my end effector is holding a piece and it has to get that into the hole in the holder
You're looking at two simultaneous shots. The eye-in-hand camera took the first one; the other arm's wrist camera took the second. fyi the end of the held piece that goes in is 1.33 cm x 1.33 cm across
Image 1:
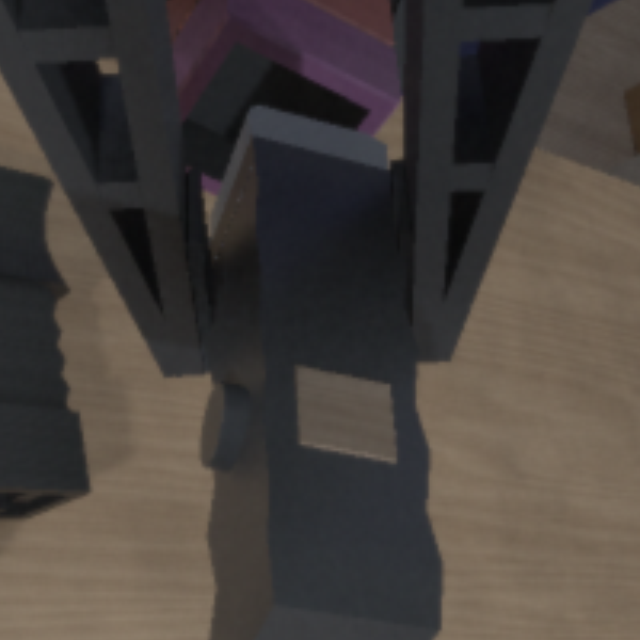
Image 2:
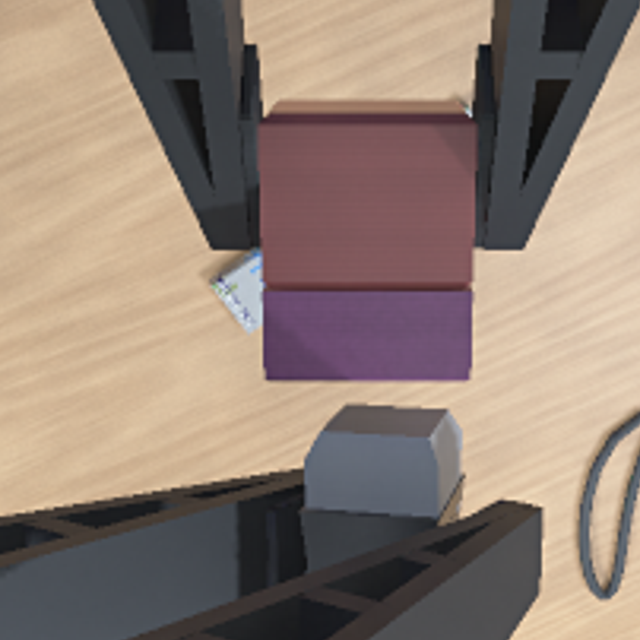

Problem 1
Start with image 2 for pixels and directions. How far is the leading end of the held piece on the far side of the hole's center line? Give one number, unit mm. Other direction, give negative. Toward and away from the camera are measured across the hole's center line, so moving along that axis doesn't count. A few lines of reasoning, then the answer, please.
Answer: Image 2: tip at (385, 420), hole at (367, 359)
Image 1: tip at (295, 164), hole at (265, 133)
Let g be the gap along the axis, d the offset away from image 2's camera, and s the offset to the right in image 2
s ≈ 1.9 mm
In image 2 it looks 6.0 mm out along the axis: 0.97 g - 0.23 d = 6.0
In image 1 it looks 2.9 mm out along the axis: 0.63 g + 0.66 d + 0.41 s = 2.9
Solving: g = 5.7 mm, d = -2.2 mm
Final answer: -2.2
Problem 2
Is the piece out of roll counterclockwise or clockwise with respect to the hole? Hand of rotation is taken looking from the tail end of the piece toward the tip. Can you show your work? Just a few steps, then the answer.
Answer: Across its tip, its midline runs from (333, 416) to (439, 423)
Matched to the hole, that would run from (331, 420) to (439, 420)
So it's rolled about 13° counterclockwise
Final answer: counterclockwise
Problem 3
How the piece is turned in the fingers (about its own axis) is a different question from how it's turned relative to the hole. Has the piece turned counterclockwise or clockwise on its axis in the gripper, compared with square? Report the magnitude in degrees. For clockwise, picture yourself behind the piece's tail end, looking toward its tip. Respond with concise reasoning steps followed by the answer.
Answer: Across its tip, its midline runs from (333, 416) to (439, 423)
Square in the fingers, that would run from (341, 412) to (431, 428)
So it's rolled about 21° clockwise
Final answer: clockwise, 21°
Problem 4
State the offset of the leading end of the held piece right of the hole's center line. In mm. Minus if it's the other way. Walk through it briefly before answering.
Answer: Tip at (385, 420), hole at (367, 359)
Gap along the axis ≈ 5.7 mm
Pushed straight in, it lands at (386, 364)
Its miss has a component of 18.7 px right
Scale that way ≈ 10.05 px/mm
Offset = 18.7 / 10.05 = 1.9 mm
Final answer: 1.9
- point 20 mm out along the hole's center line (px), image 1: (271, 276)
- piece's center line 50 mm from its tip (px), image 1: (321, 592)
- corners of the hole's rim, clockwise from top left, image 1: (236, 41), (371, 110), (291, 214), (160, 155)
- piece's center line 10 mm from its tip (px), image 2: (385, 514)
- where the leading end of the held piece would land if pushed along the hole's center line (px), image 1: (292, 125)
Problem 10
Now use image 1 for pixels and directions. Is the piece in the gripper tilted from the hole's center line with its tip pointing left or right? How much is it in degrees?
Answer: 0°
